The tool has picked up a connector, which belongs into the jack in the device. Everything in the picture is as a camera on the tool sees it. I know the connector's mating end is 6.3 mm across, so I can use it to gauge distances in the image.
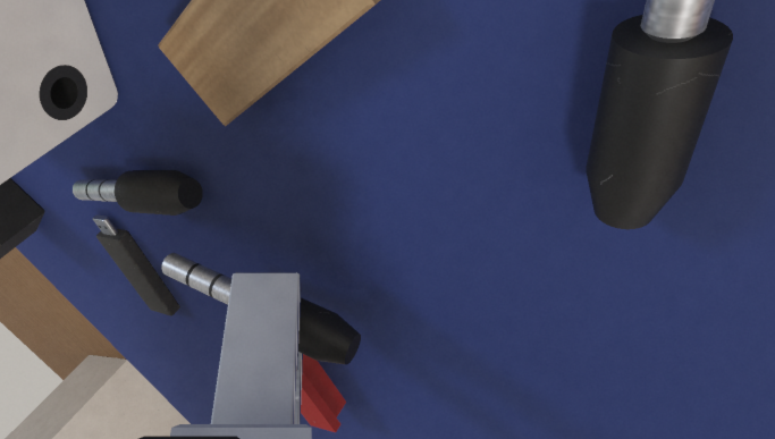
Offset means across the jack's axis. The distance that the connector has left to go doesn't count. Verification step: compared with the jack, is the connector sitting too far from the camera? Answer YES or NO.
YES

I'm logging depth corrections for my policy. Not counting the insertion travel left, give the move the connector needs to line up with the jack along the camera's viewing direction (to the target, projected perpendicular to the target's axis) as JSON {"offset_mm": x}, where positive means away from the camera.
{"offset_mm": -34}

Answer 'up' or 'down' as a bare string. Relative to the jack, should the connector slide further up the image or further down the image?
up

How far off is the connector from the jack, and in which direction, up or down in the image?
27 mm down

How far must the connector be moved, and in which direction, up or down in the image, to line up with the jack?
27 mm up
